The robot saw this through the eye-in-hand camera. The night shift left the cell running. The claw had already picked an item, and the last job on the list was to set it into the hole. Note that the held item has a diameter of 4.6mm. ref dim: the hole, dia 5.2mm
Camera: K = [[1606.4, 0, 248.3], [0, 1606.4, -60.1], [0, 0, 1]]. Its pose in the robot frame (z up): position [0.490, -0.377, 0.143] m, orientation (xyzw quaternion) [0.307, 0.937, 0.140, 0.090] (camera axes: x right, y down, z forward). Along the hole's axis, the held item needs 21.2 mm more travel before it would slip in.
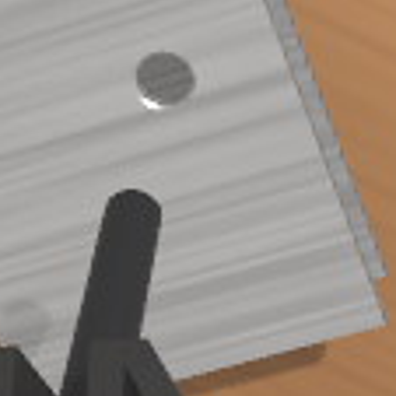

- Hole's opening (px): [163, 81]
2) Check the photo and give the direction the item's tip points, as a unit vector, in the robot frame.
[-0.03, -0.09, -1.00]
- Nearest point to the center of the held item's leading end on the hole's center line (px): [127, 189]
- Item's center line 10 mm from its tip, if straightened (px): [112, 280]
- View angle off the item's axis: 34°
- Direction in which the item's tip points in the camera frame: [0.05, -0.40, 0.92]
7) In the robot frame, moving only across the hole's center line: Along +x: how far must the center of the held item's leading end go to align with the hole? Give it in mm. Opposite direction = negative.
-1
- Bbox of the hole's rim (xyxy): [135, 55, 192, 107]
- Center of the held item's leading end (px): [133, 214]
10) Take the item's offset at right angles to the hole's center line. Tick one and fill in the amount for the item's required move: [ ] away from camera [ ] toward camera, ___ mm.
Toward camera, 2 mm
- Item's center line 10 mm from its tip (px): [116, 290]
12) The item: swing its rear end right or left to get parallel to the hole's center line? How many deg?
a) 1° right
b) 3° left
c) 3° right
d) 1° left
b
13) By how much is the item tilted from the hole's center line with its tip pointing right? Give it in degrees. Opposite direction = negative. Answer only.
-3
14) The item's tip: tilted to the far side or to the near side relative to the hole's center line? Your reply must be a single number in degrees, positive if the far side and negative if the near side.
-4
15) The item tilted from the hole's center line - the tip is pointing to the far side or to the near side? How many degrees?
4° to the near side
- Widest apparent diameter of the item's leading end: 58 px
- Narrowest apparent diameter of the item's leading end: 49 px
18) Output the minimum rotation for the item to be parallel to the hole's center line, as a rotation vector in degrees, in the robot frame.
[5, -2, 0]
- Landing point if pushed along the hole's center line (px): [168, 103]
